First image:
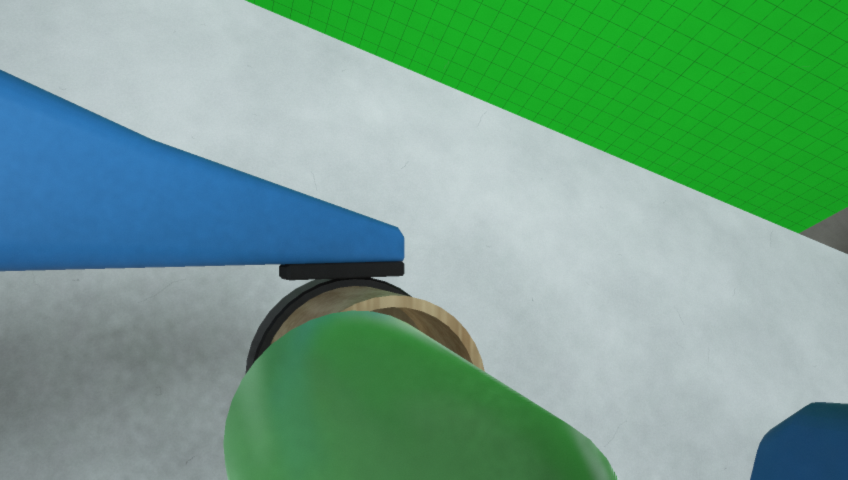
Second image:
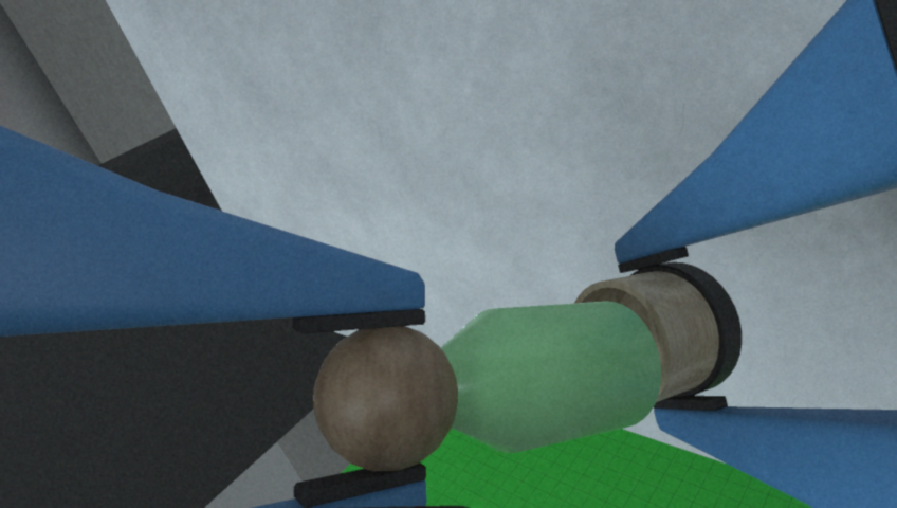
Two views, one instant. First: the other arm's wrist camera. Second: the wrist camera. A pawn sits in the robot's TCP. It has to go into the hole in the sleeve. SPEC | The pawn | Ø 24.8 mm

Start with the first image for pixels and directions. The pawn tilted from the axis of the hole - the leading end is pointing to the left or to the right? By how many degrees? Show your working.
Leading end at [346, 425]
10 mm back along its center line: [377, 469]
If it were straight, that would be at [378, 457]
The difference has a component of 0.1 px to the right
At about 10.71 px/mm, that's 0.1 / 10.71 = 0.0 mm
Its rear end leans asin(0.0 / 10) = 0° that way
Answer: 0°
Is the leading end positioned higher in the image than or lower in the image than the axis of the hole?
Higher
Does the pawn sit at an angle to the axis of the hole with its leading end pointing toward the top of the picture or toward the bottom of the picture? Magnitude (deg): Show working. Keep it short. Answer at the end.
Leading end at [346, 425]
10 mm back along its center line: [377, 469]
If it were straight, that would be at [378, 457]
The difference has a component of 11.4 px toward the bottom of the picture
At about 11.14 px/mm, that's 11.4 / 11.14 = 1.0 mm
Its rear end leans asin(1.0 / 10) = 6° that way, so its leading end points toward the top of the picture
Answer: Up, 6°
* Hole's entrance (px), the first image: [391, 405]
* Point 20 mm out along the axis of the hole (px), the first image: [461, 457]
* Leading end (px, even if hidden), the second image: [611, 363]
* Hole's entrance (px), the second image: [614, 344]
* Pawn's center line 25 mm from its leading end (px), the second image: [512, 377]
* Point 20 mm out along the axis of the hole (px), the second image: [548, 362]
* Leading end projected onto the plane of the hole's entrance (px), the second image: [651, 351]
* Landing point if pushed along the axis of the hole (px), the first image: [319, 395]
